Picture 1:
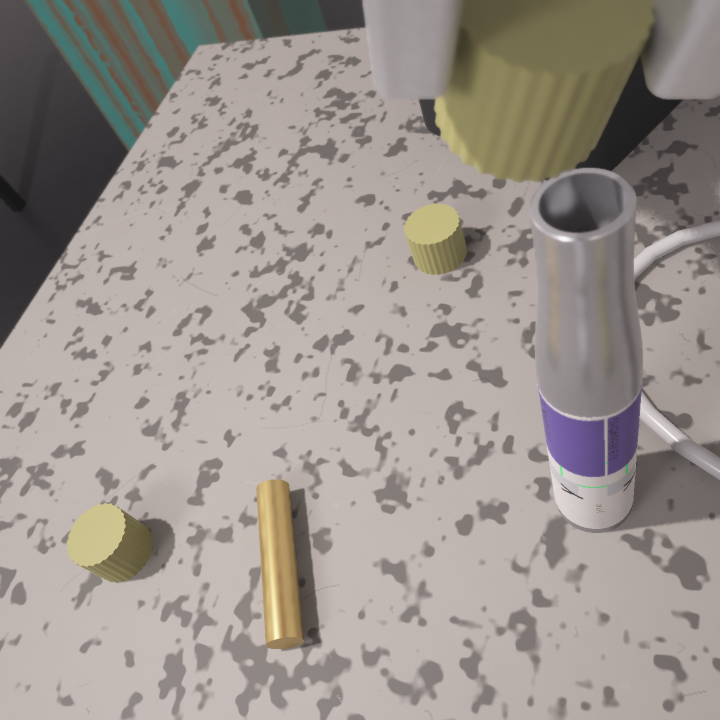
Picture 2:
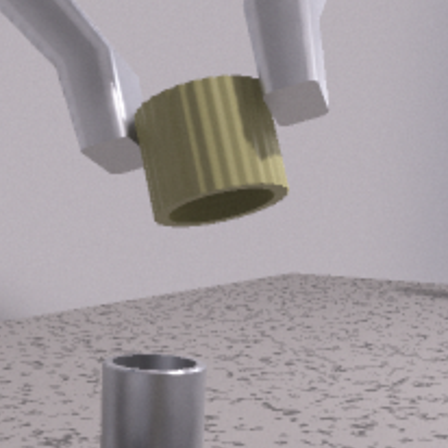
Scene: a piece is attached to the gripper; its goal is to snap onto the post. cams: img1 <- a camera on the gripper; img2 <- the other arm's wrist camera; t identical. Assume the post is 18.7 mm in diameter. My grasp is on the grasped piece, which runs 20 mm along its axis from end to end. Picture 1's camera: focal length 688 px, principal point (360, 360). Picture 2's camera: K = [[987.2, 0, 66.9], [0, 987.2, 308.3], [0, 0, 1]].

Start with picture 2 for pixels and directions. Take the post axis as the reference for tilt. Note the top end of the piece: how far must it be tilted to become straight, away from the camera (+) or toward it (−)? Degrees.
-16°
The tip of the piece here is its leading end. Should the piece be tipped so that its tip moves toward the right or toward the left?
Its tip should move toward the left.
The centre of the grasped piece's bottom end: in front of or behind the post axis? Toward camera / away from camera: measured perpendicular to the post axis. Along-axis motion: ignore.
Behind
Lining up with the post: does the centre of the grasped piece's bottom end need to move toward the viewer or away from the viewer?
Toward
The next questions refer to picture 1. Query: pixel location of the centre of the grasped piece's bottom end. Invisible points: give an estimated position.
(517, 113)
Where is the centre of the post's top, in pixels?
(581, 202)
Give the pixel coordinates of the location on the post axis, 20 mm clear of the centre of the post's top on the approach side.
(577, 110)
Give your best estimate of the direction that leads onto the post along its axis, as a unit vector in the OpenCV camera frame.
[0.28, 0.55, 0.78]
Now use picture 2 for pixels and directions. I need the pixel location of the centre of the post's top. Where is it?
(154, 362)
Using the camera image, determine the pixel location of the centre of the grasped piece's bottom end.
(221, 206)
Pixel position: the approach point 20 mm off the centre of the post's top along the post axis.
(157, 250)
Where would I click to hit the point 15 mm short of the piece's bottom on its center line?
(204, 128)
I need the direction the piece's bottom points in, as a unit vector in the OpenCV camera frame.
[0.17, 0.97, -0.17]
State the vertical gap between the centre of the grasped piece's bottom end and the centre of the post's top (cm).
2.8 cm
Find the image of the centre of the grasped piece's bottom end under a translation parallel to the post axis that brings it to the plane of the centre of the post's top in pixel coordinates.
(215, 358)
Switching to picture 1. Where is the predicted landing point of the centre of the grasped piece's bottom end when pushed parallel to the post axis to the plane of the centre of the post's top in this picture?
(533, 243)
